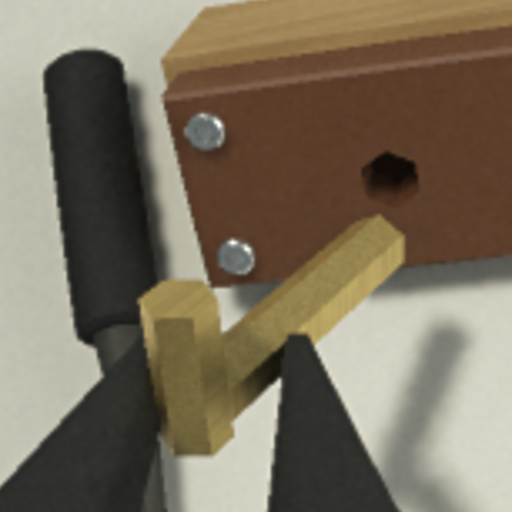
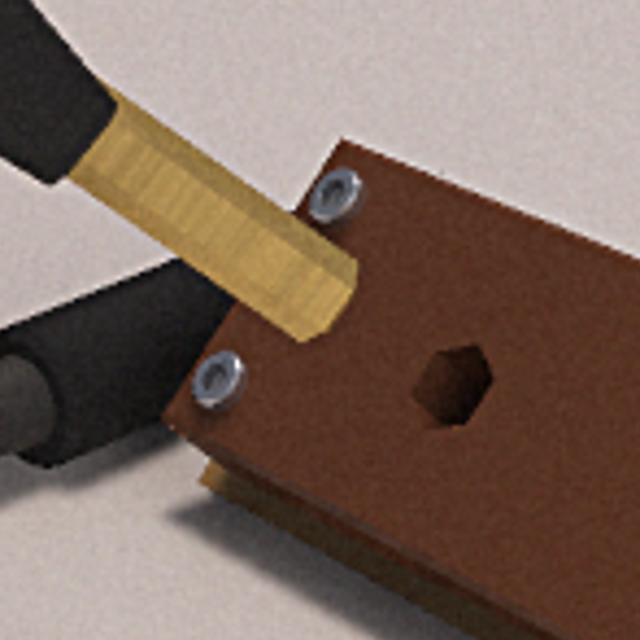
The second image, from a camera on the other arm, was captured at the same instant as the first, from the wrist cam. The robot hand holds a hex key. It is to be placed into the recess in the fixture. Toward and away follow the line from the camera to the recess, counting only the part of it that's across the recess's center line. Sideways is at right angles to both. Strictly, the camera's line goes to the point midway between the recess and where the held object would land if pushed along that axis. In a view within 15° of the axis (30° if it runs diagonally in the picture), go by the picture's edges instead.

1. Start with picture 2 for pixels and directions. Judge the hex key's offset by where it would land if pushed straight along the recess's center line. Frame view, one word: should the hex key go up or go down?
up

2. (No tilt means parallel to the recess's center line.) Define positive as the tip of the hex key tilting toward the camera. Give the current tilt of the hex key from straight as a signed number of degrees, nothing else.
25
